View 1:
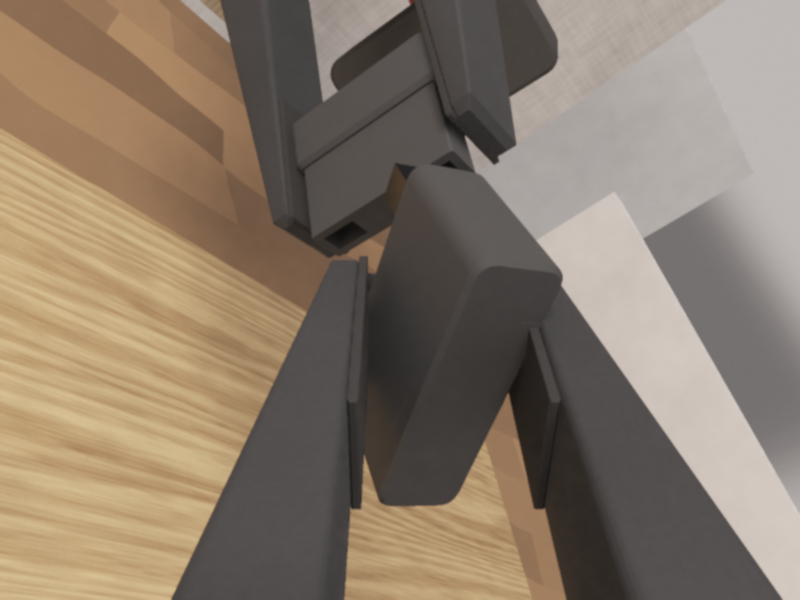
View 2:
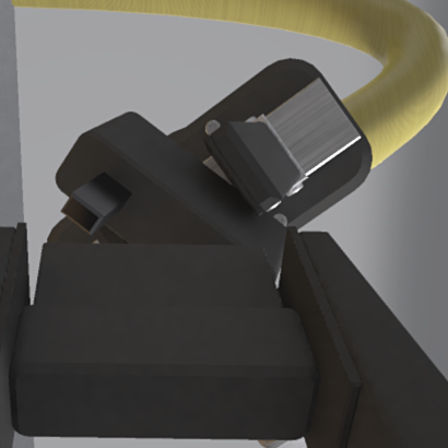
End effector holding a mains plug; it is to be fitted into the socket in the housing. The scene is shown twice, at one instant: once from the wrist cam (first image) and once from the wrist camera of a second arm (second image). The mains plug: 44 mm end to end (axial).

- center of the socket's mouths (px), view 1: (391, 207)
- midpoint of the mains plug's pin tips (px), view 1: (381, 235)
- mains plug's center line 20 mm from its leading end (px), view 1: (413, 298)
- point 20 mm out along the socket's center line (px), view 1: (408, 296)
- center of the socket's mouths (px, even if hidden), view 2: (152, 268)
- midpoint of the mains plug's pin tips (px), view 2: (136, 257)
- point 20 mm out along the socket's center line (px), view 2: (147, 208)
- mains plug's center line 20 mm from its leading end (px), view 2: (166, 224)
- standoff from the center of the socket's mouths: 6.2 mm
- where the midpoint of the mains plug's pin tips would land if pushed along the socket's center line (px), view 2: (137, 277)
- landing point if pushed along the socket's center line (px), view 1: (376, 209)

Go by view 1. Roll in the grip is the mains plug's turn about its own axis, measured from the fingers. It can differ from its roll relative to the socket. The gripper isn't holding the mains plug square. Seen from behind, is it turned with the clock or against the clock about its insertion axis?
It's turned with the clock.

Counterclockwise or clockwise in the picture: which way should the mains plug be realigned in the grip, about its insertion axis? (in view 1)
counterclockwise

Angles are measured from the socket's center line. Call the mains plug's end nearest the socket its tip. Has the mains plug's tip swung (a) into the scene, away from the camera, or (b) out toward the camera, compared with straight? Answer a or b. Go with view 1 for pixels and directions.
a

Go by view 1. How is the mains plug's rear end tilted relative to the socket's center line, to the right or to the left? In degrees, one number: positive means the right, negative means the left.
10

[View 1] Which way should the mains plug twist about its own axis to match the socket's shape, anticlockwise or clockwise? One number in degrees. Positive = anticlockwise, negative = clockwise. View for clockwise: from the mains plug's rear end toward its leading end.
-31

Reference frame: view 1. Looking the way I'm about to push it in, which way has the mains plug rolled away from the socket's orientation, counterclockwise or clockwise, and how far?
Counterclockwise, 31°.
